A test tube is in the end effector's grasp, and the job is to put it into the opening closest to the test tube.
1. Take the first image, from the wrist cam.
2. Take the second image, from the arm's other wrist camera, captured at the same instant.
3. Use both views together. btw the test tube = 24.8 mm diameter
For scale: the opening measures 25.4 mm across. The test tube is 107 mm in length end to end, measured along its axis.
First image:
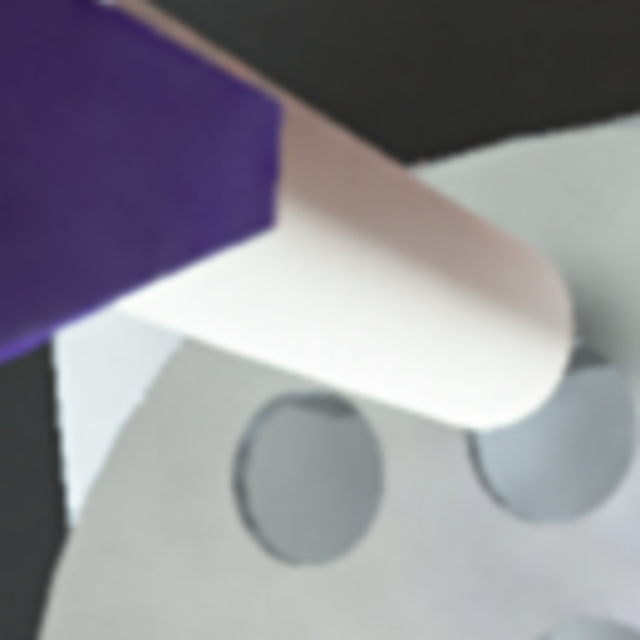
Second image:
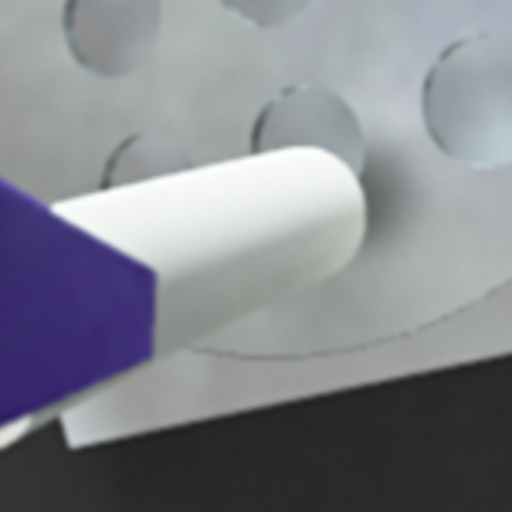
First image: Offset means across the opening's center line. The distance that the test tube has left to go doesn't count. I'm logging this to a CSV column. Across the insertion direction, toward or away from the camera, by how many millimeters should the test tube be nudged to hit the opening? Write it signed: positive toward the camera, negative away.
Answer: 8.0
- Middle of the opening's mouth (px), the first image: [550, 430]
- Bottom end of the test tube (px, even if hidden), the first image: [487, 331]
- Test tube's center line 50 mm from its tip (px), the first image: [315, 251]
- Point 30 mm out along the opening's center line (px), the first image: [465, 405]
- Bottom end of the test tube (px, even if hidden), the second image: [307, 213]
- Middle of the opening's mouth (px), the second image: [306, 148]
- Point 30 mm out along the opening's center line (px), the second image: [241, 161]
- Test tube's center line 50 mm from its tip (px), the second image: [184, 257]
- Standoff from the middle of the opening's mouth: 12.7 mm
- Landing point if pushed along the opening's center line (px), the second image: [331, 205]
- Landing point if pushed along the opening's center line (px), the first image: [521, 346]
